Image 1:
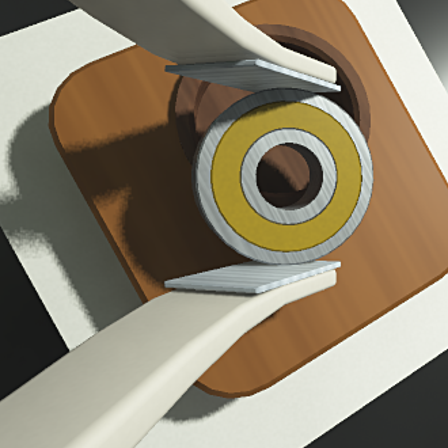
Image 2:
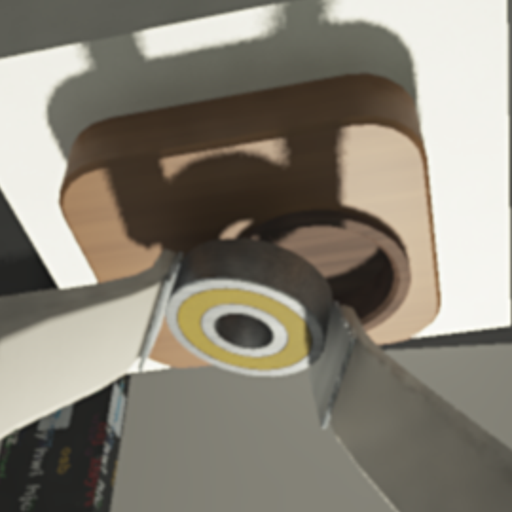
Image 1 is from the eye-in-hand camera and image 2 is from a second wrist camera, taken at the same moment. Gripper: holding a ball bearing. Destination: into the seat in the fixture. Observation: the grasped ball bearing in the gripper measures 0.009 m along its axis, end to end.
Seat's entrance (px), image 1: (277, 114)
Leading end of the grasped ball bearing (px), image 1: (279, 176)
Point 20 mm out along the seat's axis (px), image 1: (287, 81)
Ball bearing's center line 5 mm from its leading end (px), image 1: (284, 176)
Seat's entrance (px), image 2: (317, 285)
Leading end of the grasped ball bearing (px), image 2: (254, 290)
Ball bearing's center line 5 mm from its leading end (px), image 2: (248, 312)
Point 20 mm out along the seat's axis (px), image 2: (322, 372)
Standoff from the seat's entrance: 4.6 mm
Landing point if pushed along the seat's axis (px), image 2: (254, 272)
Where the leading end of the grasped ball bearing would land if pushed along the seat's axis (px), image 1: (277, 180)

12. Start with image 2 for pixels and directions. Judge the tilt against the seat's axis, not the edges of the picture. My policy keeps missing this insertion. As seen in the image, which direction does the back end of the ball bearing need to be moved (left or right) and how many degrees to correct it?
Right, 11 degrees

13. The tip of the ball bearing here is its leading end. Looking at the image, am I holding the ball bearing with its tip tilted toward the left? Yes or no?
No

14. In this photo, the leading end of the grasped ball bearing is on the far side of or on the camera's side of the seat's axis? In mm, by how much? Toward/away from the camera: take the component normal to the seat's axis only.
Camera's side, 4.0 mm

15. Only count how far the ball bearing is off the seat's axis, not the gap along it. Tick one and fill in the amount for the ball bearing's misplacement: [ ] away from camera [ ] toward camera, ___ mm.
Toward camera, 4.0 mm

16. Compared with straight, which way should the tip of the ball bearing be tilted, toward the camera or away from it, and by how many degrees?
Away from the camera, 4°

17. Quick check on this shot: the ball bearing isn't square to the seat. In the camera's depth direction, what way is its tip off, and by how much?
Toward the camera, 4°
